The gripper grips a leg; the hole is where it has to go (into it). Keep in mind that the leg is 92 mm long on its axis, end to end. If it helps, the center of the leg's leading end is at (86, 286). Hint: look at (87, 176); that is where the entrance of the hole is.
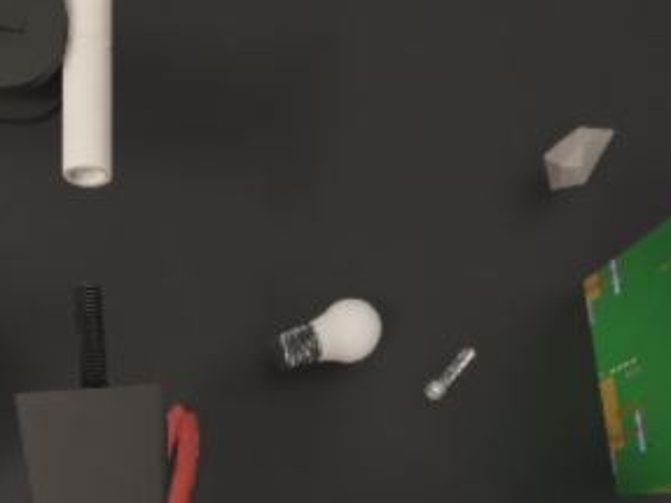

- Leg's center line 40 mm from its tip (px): (101, 479)
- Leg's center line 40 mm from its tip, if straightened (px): (87, 480)
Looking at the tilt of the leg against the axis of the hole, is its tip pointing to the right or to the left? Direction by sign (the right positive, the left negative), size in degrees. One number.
-4
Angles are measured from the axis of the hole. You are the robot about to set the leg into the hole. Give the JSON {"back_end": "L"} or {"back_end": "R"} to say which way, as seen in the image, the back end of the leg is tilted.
{"back_end": "R"}
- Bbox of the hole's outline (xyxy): [69, 167, 104, 183]
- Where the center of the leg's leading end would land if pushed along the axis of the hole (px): (86, 173)
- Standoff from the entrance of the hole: 22.5 mm
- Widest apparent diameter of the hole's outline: 35 px
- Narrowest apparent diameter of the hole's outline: 16 px
